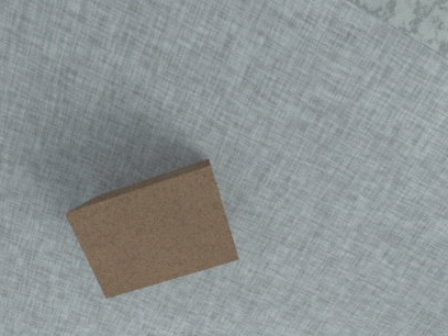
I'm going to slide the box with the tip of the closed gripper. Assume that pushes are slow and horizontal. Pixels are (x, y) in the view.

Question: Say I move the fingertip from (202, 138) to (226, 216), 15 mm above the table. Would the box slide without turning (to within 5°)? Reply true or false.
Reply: false
